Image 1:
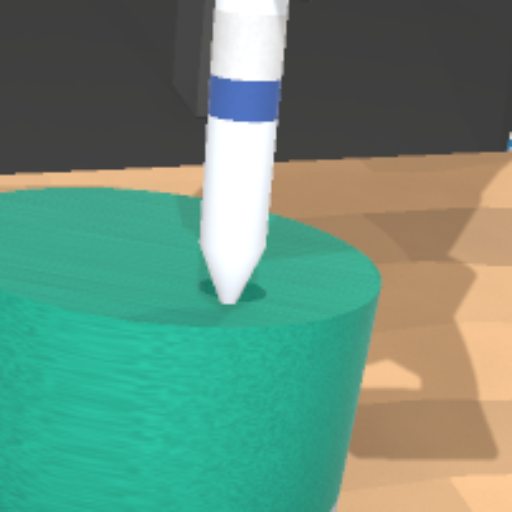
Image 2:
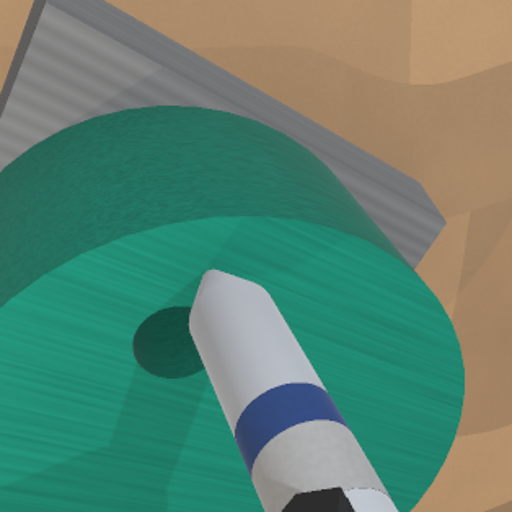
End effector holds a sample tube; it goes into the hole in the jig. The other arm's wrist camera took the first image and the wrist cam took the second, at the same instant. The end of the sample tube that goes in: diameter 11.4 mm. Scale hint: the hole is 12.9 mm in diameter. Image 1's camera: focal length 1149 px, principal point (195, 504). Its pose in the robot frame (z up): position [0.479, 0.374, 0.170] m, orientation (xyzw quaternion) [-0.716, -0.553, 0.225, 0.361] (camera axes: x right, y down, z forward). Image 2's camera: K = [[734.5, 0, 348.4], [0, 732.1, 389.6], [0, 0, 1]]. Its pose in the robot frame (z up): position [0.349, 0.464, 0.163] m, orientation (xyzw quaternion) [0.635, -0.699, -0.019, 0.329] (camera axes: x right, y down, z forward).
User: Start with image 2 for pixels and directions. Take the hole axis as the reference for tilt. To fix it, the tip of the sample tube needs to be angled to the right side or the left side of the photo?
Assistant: It needs to be angled to the right side.

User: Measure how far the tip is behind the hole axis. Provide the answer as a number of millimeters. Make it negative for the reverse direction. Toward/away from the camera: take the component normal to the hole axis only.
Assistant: -10

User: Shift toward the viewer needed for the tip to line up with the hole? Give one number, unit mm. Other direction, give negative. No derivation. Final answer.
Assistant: -10

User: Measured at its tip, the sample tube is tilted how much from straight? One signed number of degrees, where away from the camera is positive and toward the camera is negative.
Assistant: -2°

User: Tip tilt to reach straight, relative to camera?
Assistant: 2° away from the camera.
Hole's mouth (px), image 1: (232, 289)
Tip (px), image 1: (227, 301)
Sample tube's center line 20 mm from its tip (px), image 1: (237, 187)
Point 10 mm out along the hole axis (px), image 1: (239, 236)
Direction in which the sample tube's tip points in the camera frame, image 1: [-0.06, 0.88, 0.48]
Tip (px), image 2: (212, 278)
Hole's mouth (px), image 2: (177, 343)
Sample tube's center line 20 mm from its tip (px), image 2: (254, 362)
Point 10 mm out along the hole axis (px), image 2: (189, 383)
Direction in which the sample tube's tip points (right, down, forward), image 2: [-0.38, -0.61, 0.69]
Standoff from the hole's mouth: 2 mm
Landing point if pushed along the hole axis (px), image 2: (210, 272)
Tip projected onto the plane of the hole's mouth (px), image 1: (226, 310)
